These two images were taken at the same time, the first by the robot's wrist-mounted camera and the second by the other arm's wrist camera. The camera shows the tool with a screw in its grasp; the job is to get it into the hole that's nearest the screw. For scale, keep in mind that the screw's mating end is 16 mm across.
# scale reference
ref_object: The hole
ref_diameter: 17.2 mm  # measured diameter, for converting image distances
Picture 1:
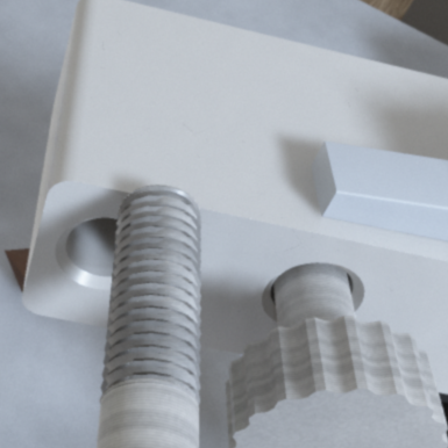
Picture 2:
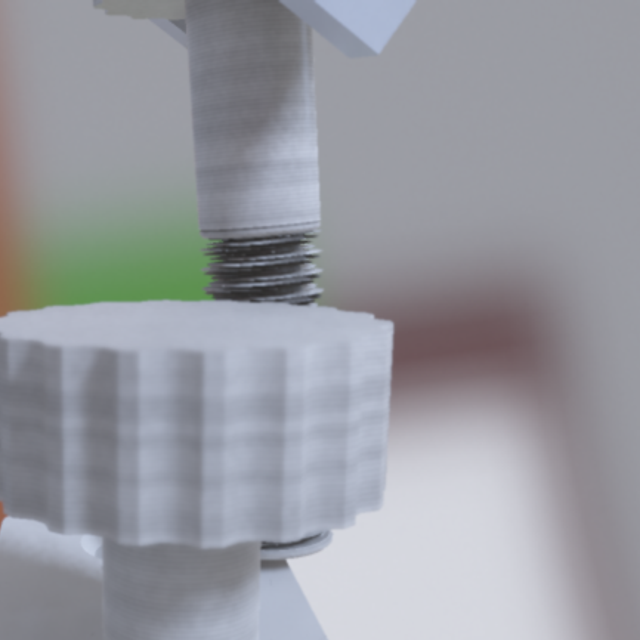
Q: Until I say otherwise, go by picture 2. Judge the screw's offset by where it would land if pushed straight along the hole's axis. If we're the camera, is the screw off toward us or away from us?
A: toward us
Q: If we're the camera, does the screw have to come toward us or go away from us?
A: away from us
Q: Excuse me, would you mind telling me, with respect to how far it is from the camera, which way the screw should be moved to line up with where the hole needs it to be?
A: Farther from the camera
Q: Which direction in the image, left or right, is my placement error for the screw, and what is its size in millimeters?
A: Right, 16.9 mm
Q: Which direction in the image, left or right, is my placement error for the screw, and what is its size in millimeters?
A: Right, 16.9 mm
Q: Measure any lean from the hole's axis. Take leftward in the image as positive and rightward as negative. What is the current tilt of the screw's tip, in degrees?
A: -4°
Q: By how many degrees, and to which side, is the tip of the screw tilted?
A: 4° to the right
